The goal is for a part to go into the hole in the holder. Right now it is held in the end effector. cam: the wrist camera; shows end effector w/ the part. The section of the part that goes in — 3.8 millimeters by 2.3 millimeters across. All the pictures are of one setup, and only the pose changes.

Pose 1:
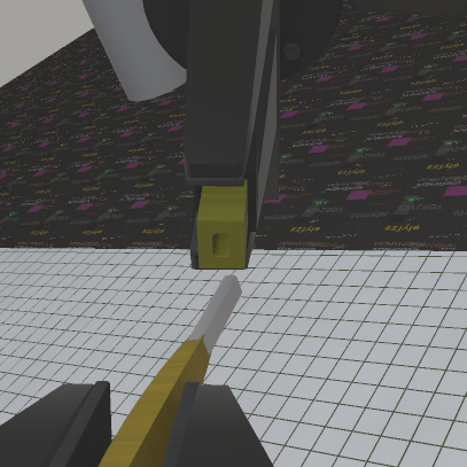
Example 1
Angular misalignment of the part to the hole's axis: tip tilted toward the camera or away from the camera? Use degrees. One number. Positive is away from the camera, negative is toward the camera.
-1.9
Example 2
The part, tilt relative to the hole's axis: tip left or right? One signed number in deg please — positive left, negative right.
-14.6
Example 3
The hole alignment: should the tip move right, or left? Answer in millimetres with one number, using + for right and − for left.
-2.5
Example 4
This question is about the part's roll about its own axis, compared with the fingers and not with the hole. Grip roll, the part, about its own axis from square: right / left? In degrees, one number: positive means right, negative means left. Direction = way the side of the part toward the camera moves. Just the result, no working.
-17.4
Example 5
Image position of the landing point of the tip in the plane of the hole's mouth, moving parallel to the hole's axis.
[235, 258]

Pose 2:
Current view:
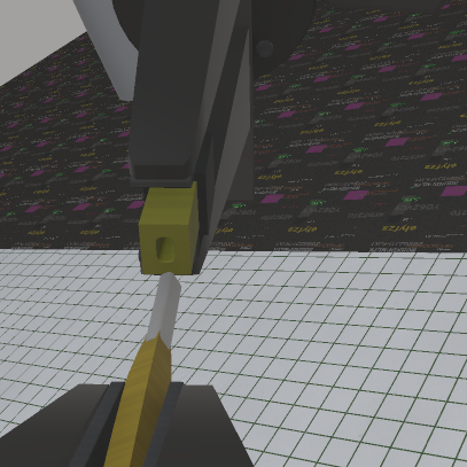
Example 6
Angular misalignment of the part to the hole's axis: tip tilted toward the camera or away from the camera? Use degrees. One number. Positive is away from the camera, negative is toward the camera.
0.0
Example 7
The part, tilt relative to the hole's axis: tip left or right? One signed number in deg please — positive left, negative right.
0.0
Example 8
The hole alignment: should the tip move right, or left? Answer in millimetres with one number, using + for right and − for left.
-1.9
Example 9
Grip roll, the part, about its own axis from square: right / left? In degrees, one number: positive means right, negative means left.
-26.2
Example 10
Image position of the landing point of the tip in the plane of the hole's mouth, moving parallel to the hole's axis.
[171, 278]
